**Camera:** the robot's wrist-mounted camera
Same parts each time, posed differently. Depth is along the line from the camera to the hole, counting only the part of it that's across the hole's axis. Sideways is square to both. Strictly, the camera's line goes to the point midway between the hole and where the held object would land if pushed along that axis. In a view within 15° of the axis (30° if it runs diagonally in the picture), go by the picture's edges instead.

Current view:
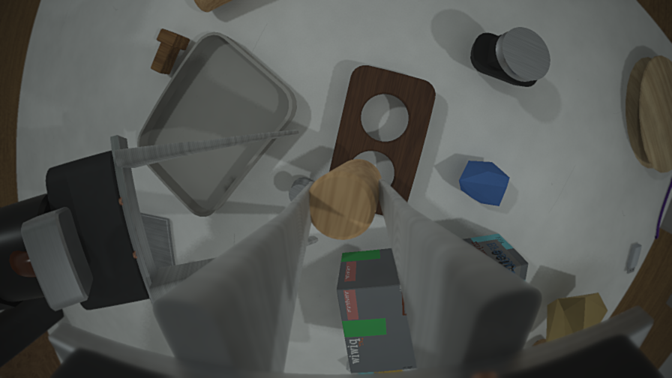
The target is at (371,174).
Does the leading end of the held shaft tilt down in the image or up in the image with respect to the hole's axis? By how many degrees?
down, 3.8°
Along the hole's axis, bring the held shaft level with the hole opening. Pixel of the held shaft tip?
(359,175)

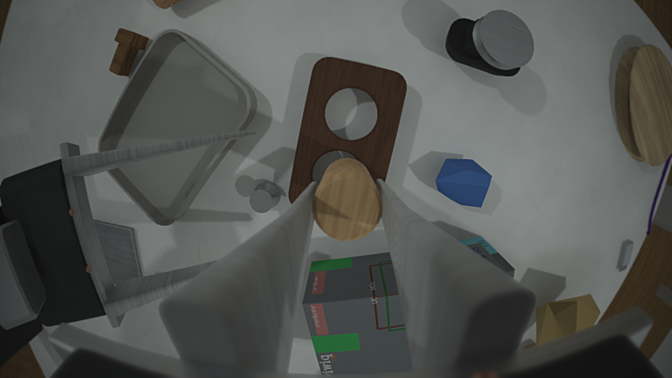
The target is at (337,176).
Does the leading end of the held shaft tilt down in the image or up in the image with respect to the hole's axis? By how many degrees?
down, 2.7°
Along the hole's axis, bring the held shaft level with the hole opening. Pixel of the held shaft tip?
(346,180)

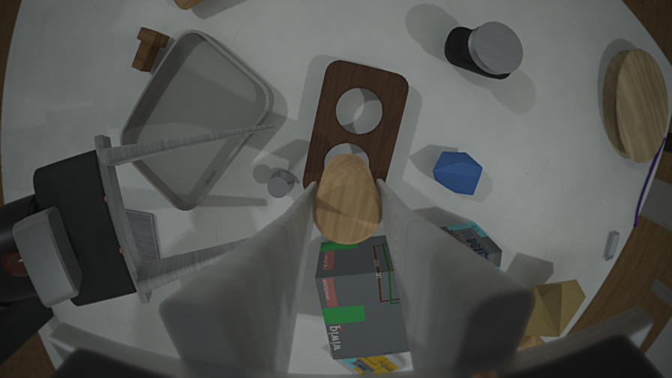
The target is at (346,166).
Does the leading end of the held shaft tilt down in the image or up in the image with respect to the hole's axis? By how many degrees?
0.0°
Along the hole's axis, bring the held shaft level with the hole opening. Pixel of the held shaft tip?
(346,166)

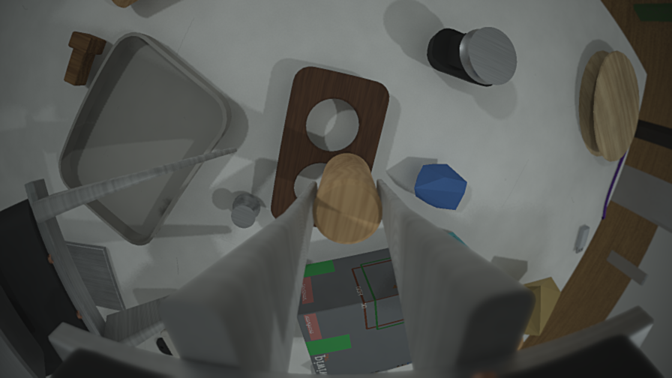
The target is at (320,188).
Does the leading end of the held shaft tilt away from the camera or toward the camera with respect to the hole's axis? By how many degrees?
away, 7.1°
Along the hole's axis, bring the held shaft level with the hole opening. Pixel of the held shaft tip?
(346,174)

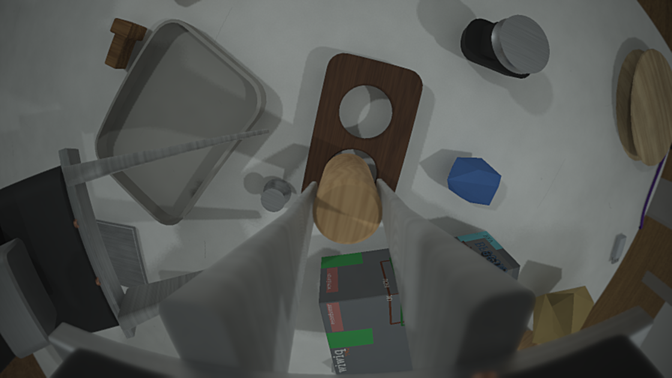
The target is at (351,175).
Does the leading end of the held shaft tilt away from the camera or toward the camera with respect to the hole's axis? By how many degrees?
away, 2.2°
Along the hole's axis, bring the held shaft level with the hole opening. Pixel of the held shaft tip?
(346,175)

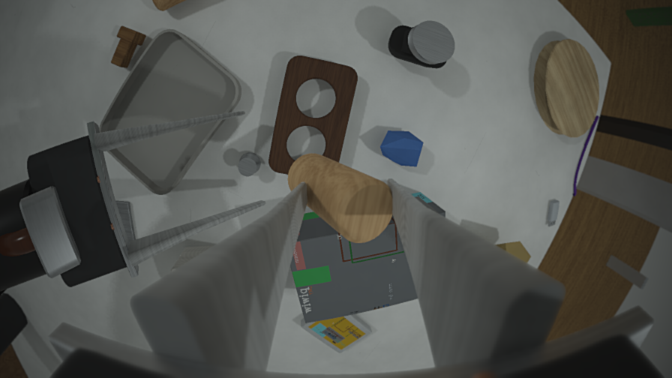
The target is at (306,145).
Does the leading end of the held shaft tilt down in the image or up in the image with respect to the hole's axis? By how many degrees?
up, 1.1°
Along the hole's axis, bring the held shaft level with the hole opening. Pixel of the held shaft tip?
(305,155)

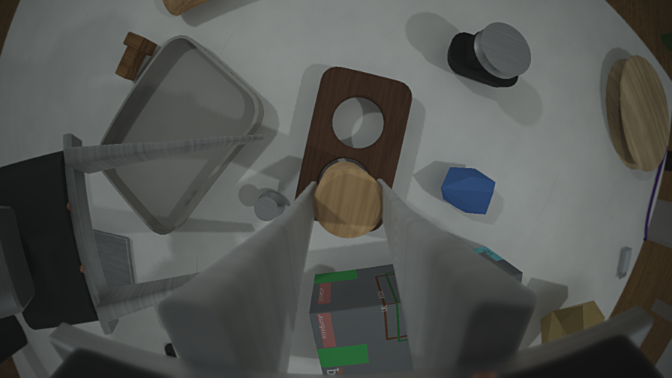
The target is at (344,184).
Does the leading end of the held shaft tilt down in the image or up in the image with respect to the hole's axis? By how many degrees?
down, 0.1°
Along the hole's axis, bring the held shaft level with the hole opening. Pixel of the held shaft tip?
(344,184)
